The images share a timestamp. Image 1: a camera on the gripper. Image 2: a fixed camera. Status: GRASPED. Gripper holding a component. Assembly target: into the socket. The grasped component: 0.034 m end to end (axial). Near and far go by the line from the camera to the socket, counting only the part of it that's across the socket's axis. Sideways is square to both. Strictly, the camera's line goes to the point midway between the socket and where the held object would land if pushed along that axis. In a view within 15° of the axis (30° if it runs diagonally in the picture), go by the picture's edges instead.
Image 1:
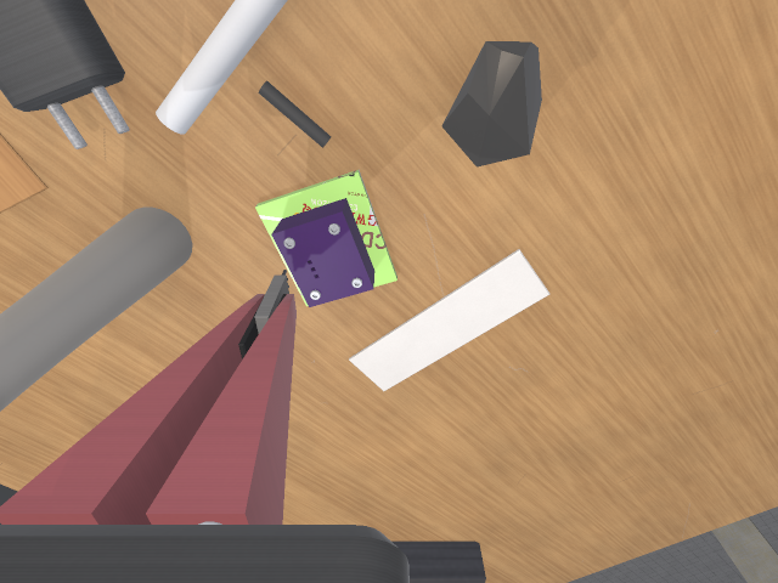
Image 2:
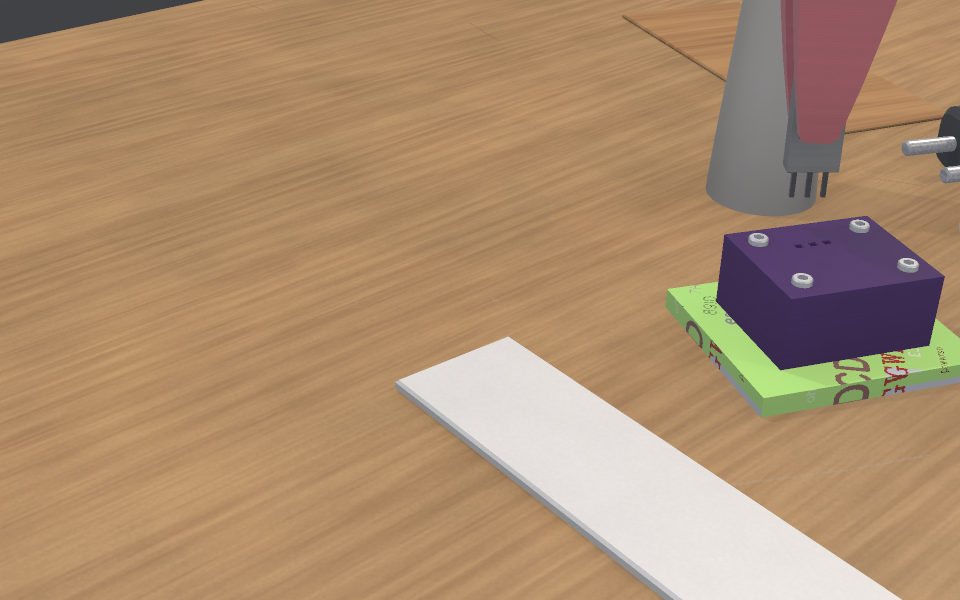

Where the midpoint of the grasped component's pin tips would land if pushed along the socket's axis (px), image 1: (290, 270)
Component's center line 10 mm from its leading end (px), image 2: (812, 155)
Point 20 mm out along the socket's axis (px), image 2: (826, 160)
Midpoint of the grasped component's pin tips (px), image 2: (806, 196)
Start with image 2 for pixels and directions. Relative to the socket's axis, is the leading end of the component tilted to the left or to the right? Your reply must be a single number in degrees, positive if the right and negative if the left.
1
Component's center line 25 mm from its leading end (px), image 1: (271, 315)
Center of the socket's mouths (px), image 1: (313, 269)
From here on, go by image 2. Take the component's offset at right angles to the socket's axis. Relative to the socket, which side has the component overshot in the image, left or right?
Left
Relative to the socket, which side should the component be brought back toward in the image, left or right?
Right
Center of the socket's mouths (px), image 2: (812, 243)
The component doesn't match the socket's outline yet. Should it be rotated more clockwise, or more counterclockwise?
It should be rotated more counterclockwise.
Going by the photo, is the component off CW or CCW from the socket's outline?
It's off 18° CW.
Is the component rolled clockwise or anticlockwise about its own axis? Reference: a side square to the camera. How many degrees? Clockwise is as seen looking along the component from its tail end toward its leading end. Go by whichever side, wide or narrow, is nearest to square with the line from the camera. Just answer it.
Anticlockwise, 15°
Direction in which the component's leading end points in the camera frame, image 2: [0.00, 0.87, 0.50]
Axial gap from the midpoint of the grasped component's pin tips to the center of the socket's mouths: 7.0 mm
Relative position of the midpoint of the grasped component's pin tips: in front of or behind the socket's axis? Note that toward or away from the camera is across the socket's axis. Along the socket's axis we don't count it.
Behind
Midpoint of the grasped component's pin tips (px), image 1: (286, 278)
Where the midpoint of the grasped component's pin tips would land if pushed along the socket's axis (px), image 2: (802, 224)
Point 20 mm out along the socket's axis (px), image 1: (304, 294)
